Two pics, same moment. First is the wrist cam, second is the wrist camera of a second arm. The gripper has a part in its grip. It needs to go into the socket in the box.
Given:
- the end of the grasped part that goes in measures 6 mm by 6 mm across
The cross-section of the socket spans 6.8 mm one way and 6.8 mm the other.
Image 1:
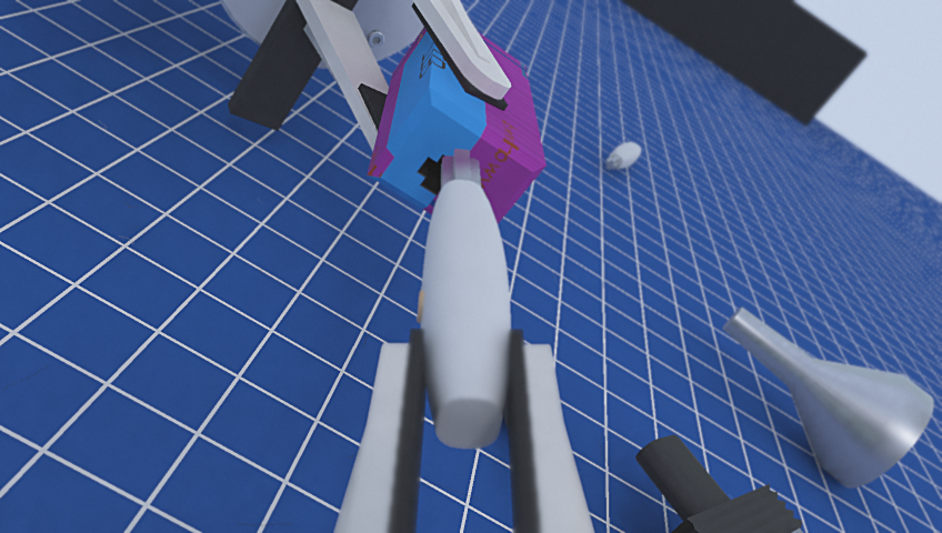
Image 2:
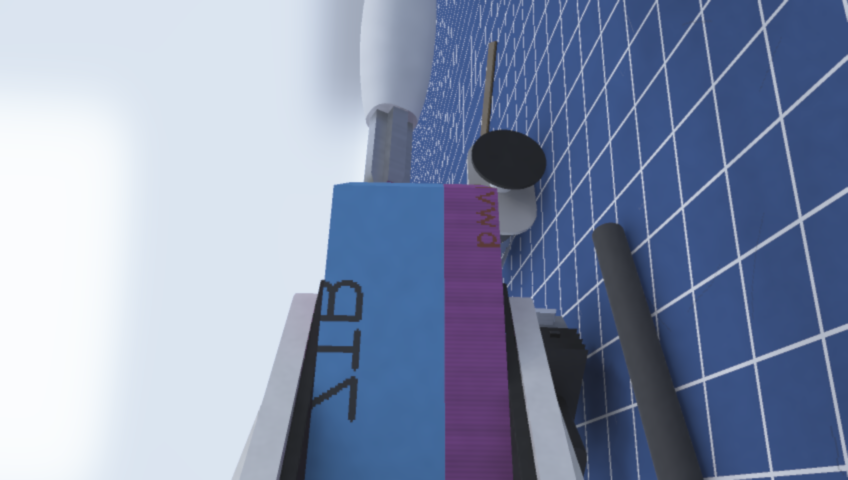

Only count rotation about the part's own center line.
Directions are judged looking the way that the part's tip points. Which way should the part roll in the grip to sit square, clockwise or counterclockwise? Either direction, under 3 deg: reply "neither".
counterclockwise
